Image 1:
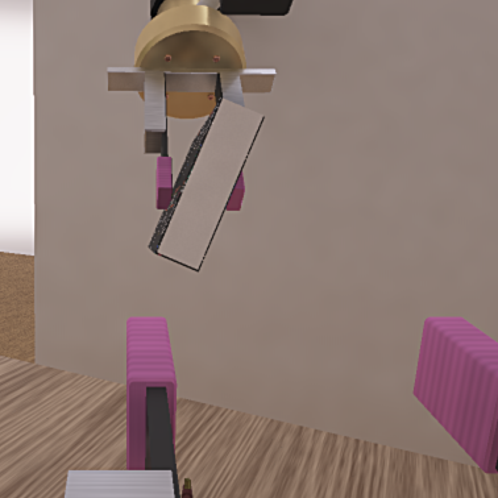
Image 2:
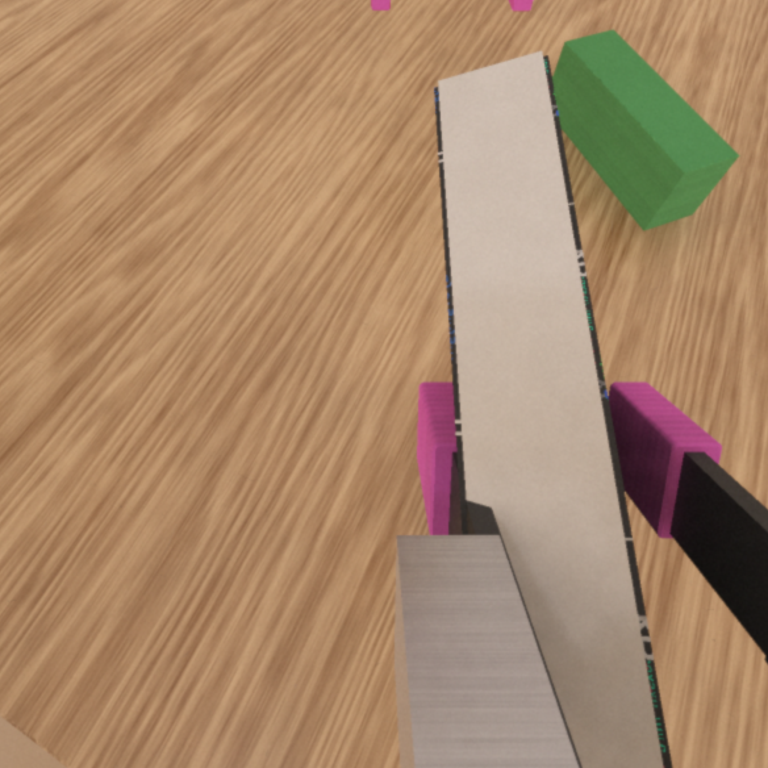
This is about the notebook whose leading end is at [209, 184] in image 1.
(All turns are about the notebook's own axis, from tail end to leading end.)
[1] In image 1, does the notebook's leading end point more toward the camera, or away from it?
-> Toward
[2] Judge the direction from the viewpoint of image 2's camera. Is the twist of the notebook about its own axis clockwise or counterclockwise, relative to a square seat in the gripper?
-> Counterclockwise
